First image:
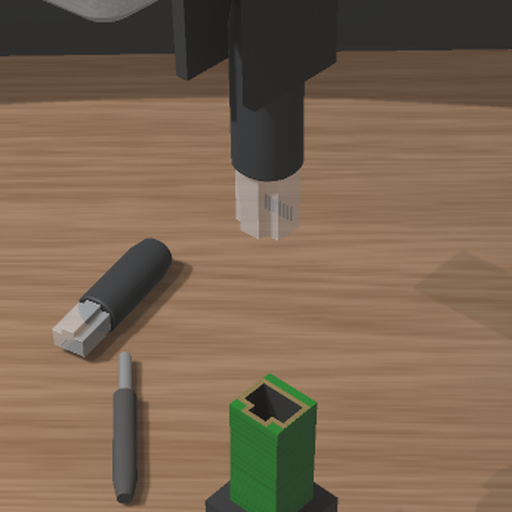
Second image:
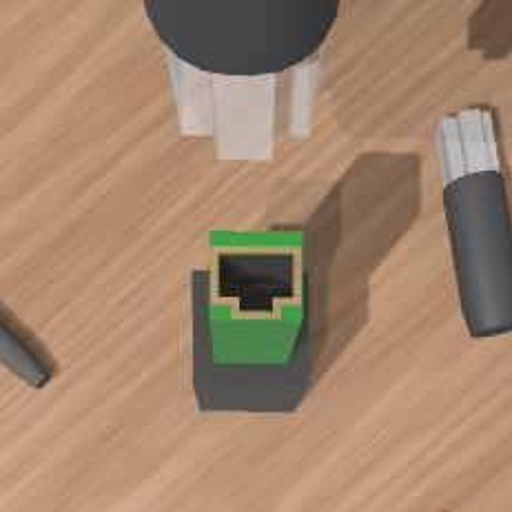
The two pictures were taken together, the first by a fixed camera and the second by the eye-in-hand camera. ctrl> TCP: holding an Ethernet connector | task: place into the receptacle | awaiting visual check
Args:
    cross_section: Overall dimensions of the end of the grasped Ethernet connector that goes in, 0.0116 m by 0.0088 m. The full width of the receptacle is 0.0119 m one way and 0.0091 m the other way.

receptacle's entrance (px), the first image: [273, 403]
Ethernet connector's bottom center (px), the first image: [267, 223]
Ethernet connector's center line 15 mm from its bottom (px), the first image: [267, 162]
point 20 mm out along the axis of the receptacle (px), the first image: [274, 338]
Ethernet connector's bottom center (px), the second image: [245, 101]
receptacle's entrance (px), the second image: [256, 275]
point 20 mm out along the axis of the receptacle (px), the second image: [260, 227]
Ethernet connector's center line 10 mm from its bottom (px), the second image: [243, 31]
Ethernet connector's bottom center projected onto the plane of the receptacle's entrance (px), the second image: [240, 275]
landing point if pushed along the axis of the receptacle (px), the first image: [265, 397]
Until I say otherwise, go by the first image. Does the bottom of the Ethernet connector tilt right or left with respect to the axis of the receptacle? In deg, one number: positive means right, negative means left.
1
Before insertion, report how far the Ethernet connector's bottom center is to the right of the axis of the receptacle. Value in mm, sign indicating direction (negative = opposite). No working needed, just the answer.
-1.8
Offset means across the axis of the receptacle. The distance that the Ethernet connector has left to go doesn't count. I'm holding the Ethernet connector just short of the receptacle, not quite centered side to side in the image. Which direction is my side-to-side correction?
Rightward.
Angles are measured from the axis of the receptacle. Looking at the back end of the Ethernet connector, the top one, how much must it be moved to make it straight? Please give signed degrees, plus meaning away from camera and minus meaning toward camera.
-2°
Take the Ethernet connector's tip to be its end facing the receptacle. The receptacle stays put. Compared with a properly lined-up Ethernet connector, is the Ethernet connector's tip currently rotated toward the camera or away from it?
The tip is rotated 2° toward the camera.
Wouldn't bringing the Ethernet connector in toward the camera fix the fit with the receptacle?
Yes
